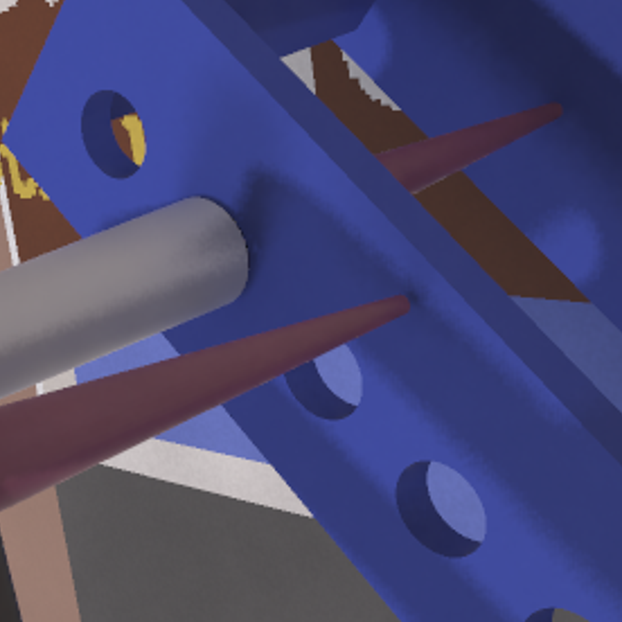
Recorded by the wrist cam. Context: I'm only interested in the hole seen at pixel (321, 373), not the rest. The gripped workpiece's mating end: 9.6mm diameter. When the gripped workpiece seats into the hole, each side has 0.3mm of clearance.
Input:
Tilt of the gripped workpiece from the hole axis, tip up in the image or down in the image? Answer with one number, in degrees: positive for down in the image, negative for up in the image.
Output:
+2.3
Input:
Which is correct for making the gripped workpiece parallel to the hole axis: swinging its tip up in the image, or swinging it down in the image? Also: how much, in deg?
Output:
Up, 2.3 degrees
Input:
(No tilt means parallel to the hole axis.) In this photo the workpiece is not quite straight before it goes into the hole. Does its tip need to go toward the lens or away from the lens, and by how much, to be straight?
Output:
Away from the lens, 2.6°
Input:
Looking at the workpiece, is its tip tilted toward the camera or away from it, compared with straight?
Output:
toward
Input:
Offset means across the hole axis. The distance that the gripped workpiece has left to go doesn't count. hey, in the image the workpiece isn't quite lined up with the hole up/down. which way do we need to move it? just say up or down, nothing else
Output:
down
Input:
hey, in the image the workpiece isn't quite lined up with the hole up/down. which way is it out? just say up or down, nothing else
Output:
up
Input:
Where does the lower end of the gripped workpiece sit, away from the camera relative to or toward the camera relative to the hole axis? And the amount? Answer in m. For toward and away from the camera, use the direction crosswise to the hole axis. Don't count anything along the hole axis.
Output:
Toward, 0.0149 m
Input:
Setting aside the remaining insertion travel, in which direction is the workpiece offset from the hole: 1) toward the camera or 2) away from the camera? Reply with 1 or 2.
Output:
1
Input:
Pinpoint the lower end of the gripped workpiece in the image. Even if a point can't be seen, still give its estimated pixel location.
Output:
[401, 304]
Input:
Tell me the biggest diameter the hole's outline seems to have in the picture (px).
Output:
100 px
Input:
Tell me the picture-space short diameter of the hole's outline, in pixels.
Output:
71 px
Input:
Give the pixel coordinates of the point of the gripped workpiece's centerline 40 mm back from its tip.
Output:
[39, 442]
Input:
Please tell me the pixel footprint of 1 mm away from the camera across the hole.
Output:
7.2
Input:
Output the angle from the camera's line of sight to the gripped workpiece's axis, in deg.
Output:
48.7 degrees
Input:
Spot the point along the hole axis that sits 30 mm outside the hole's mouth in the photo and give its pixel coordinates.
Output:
[85, 477]
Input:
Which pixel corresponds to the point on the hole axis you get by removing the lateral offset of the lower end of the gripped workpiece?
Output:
[310, 378]
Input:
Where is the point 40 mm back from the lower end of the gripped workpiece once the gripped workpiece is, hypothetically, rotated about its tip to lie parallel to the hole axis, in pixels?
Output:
[56, 454]
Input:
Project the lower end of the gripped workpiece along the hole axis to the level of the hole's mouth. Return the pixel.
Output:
[413, 299]
